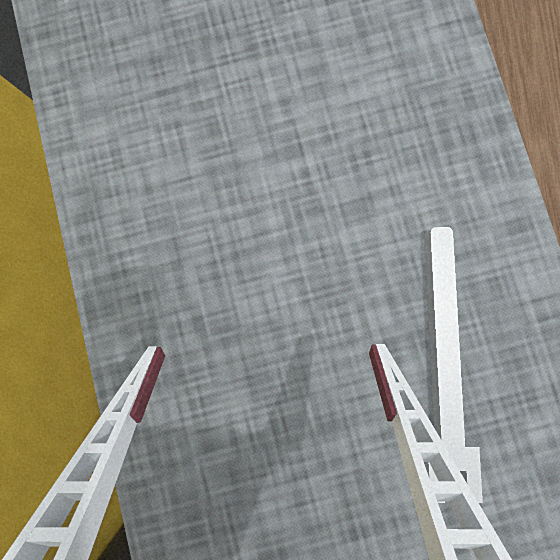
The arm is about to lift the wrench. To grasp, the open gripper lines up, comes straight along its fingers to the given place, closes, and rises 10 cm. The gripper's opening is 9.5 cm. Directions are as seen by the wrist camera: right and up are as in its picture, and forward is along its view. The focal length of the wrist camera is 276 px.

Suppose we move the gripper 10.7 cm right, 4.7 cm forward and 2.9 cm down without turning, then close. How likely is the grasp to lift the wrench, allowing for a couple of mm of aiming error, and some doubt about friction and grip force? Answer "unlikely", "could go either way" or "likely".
could go either way
